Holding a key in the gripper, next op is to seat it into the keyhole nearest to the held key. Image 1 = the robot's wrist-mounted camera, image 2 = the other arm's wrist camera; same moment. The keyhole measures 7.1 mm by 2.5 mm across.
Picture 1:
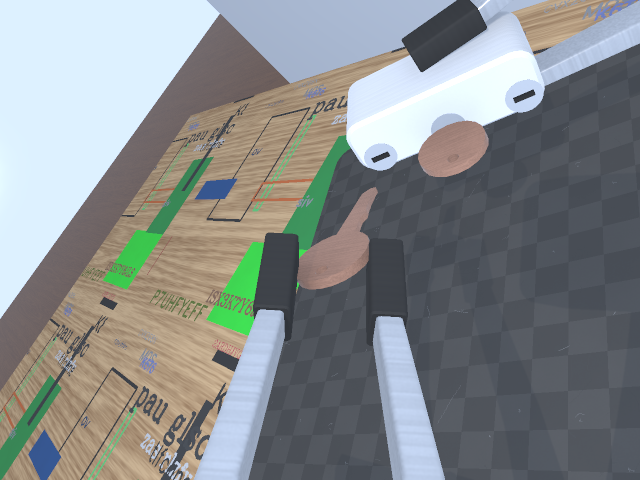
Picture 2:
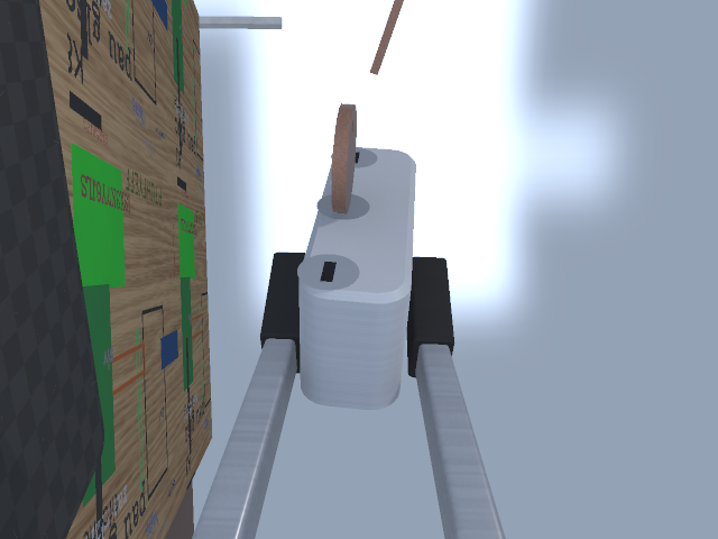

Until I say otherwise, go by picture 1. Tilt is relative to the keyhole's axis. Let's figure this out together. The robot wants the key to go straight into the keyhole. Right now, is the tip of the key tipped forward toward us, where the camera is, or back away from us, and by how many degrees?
Back away from us, 10 degrees.
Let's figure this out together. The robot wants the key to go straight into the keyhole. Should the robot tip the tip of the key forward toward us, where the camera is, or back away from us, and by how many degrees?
Forward toward us, 10 degrees.
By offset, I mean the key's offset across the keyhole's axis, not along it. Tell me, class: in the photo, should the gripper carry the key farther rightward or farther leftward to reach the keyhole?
It should carry it farther rightward.
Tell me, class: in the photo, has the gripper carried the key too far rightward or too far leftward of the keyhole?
It has carried it too far leftward.
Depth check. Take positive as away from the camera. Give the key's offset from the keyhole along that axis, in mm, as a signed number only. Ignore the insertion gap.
-3.2
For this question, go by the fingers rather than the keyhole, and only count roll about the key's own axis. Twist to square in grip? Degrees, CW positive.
+28°
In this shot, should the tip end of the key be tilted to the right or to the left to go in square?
It should be tilted to the left.
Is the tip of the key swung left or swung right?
It's swung right.
